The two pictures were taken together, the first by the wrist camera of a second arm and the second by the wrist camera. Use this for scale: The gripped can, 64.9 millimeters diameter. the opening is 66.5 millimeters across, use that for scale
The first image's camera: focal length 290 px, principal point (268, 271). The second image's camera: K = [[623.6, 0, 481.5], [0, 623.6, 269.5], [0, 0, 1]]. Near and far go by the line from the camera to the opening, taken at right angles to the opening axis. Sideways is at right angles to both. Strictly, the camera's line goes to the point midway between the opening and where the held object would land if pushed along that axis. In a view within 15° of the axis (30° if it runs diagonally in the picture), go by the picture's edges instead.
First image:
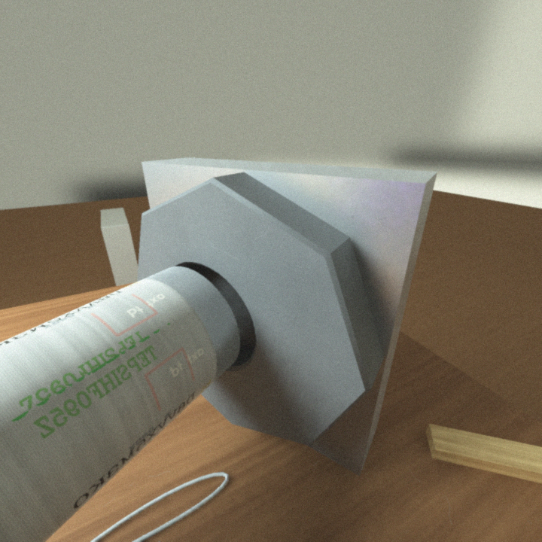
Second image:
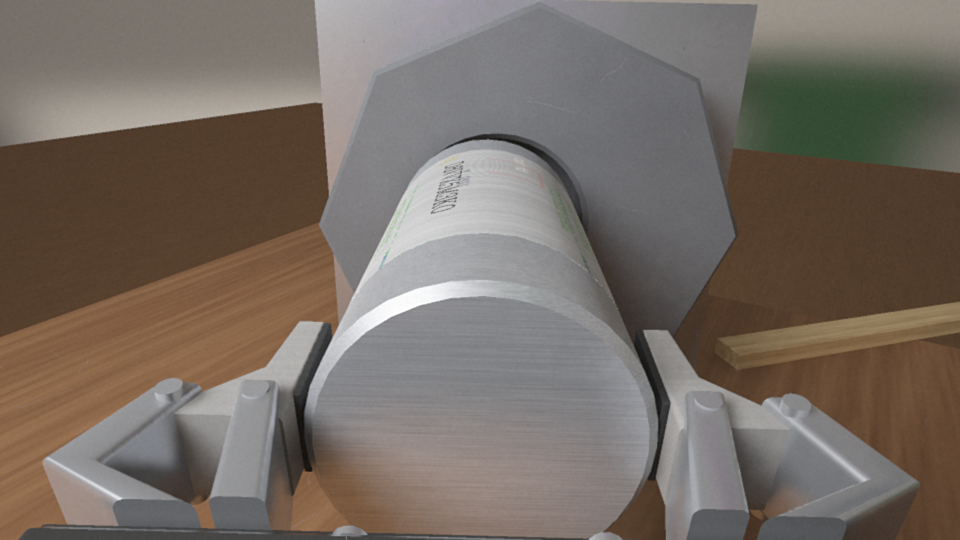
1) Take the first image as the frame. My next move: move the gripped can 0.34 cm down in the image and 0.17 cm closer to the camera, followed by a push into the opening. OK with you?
Yes. It's already straight, so go ahead.
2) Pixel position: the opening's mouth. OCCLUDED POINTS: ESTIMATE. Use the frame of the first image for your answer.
(206, 319)
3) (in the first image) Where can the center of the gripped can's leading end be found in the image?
(197, 318)
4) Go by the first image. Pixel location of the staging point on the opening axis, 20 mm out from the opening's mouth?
(179, 338)
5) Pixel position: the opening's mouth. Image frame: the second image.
(495, 226)
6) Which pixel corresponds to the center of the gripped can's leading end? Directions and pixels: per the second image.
(486, 225)
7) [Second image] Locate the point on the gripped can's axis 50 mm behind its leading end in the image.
(484, 277)
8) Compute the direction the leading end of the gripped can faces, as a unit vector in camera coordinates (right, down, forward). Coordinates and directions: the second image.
[0.01, -0.38, 0.93]
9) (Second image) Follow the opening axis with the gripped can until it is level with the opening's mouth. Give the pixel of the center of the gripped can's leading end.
(486, 222)
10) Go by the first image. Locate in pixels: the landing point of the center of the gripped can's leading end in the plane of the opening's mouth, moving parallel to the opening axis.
(201, 315)
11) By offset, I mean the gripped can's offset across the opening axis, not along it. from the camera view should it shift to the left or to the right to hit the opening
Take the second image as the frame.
to the right
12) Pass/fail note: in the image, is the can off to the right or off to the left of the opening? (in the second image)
Off to the left
